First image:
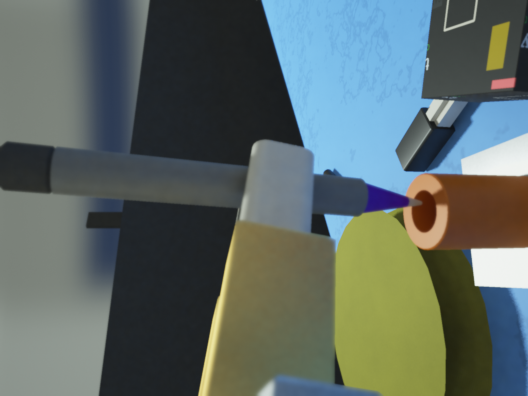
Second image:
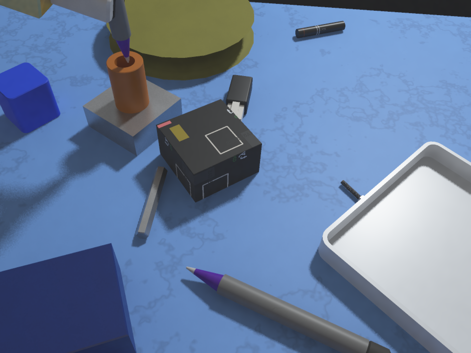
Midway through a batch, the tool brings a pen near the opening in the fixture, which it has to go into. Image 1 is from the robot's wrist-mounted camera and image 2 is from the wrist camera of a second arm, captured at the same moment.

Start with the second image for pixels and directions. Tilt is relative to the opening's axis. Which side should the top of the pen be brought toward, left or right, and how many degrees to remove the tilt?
Right, 2°
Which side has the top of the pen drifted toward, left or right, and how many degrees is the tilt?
Left, 2°
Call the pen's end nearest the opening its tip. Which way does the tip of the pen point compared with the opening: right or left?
Right
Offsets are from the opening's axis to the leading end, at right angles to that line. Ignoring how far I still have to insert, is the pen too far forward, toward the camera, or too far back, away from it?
It's too far forward.
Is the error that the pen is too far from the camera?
No
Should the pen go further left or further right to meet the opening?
left
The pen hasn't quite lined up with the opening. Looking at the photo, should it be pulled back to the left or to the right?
It should be pulled back to the left.
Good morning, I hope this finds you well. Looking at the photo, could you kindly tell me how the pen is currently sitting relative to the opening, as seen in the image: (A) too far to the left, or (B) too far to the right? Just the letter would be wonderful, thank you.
B
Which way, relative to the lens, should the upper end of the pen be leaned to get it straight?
Away from the lens
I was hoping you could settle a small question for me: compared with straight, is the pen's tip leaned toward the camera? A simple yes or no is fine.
No
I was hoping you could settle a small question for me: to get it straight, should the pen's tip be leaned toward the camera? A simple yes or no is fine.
Yes
